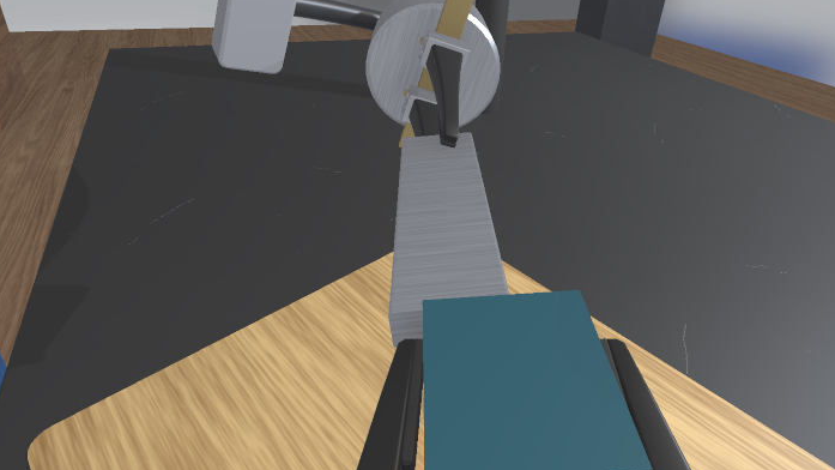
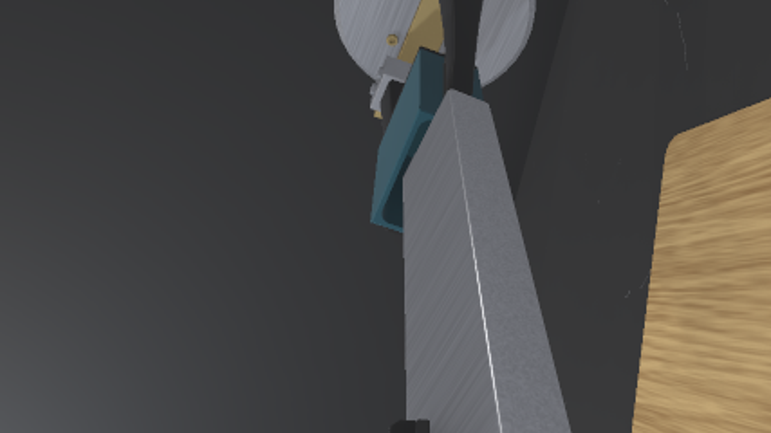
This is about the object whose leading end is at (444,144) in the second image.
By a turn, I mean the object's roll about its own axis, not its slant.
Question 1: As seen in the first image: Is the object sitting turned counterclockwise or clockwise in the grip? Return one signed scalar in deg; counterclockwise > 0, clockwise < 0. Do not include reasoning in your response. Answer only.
23
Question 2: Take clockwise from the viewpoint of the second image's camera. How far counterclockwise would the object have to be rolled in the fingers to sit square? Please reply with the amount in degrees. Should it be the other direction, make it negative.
23
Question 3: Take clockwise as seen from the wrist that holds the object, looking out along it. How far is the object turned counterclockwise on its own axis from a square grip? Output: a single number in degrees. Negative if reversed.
-23
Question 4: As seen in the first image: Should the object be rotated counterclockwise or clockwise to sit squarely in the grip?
clockwise
